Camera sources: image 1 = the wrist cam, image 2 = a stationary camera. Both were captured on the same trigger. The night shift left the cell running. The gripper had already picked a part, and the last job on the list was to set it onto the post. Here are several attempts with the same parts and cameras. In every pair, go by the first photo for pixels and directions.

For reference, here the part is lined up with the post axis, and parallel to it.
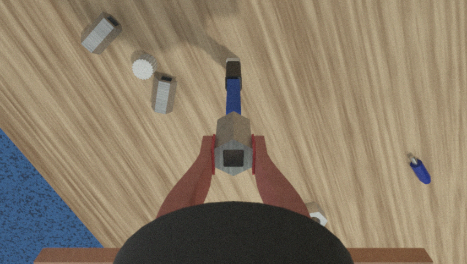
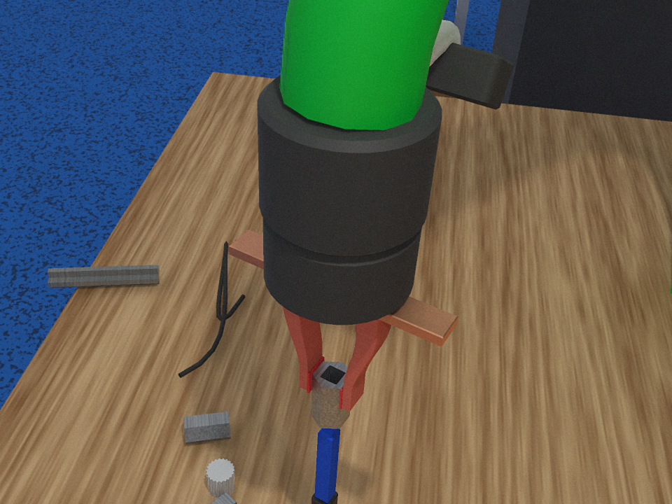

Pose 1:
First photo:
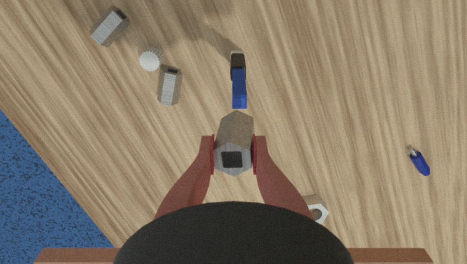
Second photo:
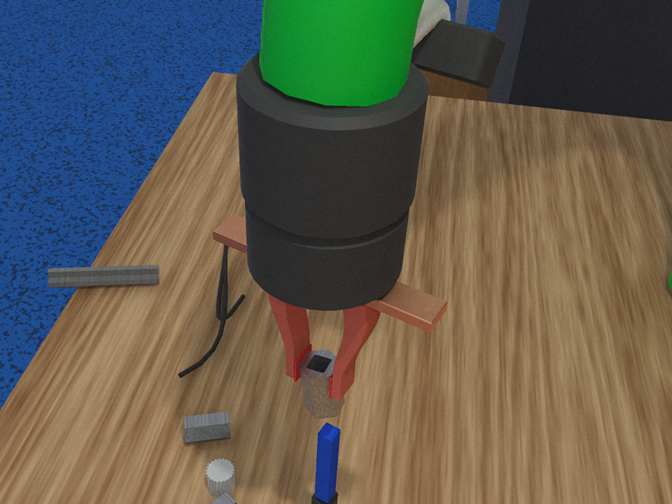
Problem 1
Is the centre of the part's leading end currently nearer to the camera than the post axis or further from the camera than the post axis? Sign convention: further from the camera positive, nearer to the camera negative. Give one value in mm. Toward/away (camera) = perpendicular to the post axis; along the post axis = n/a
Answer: +4.1

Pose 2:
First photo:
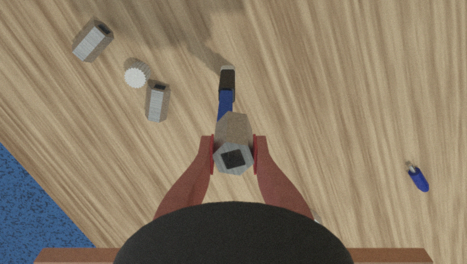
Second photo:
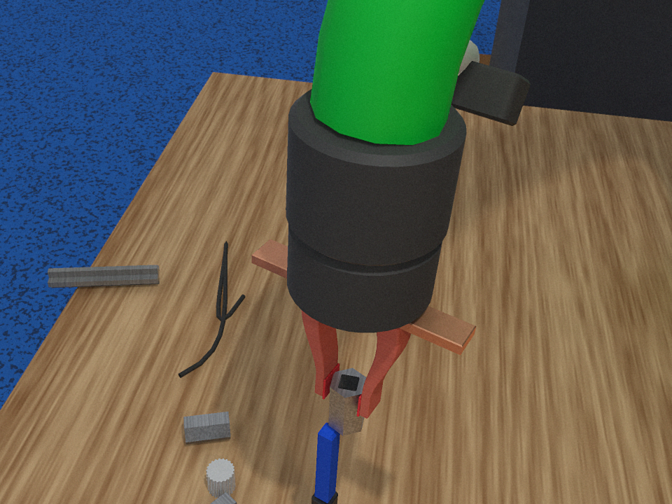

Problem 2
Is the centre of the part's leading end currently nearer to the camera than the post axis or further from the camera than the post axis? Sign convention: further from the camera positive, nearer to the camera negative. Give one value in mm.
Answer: -8.5

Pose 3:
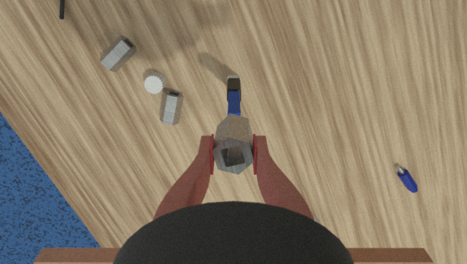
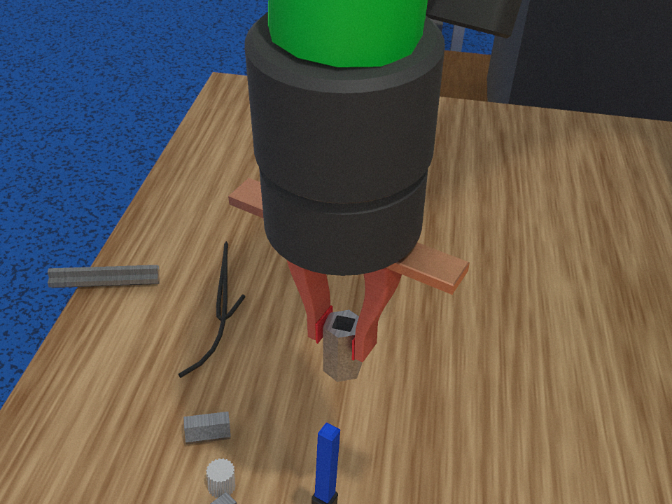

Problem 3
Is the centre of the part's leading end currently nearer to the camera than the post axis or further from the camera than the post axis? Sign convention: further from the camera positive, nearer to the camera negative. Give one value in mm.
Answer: -9.5

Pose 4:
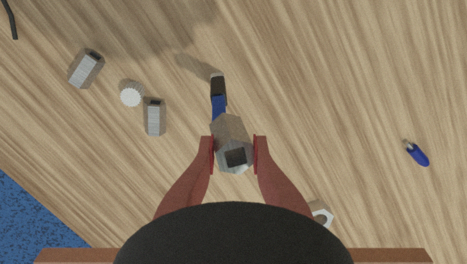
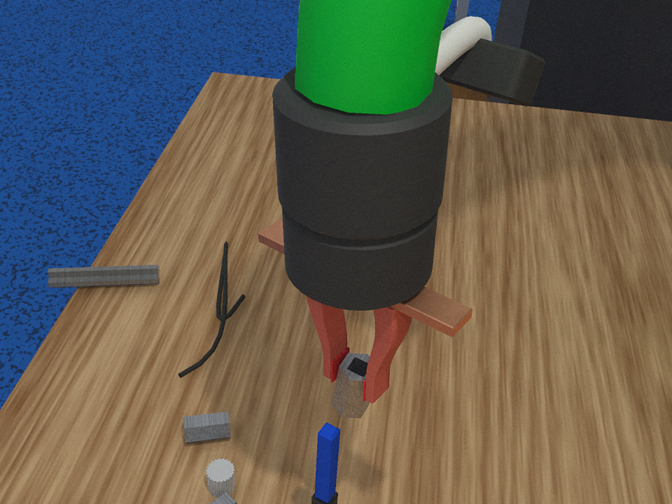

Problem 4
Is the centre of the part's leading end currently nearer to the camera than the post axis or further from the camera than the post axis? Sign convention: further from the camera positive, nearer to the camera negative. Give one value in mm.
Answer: -12.6
